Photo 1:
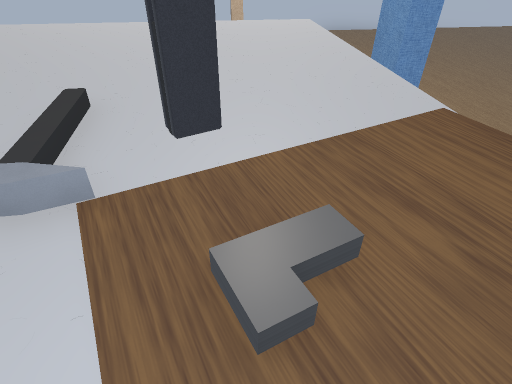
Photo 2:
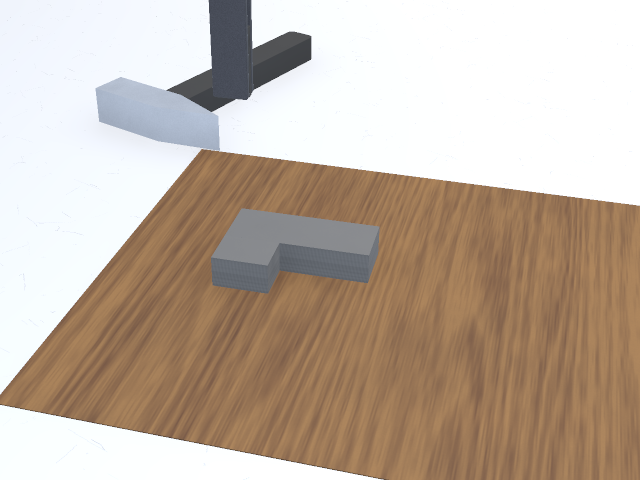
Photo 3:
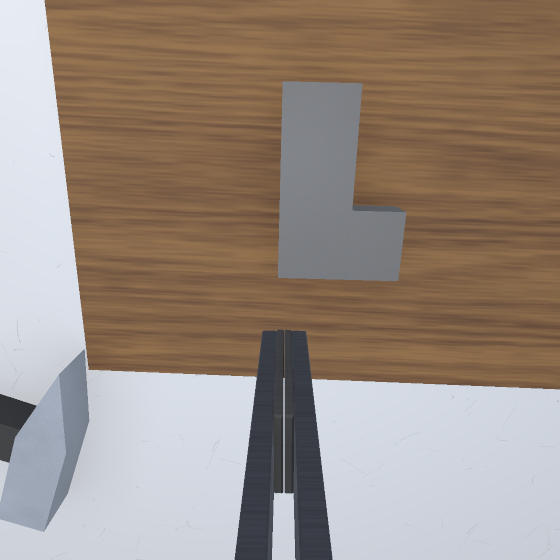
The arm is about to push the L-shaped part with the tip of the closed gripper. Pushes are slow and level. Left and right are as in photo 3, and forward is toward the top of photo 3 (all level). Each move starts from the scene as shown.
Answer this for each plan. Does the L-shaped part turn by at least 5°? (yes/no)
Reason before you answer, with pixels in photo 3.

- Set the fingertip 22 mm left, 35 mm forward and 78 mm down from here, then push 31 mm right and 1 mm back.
Center of mass: (328, 198)
Path: (233, 196) to (305, 198)
The line of the push goes through the center of mass.
That leaves almost no lever to turn it.
Answer: no

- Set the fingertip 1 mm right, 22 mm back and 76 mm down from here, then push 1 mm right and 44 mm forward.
Center of mass: (328, 198)
Path: (285, 321) to (288, 228)
Looking along the push, its line passes 17 mm left of the center of mass.
Pushing on the left turns it clockwise.
Answer: yes
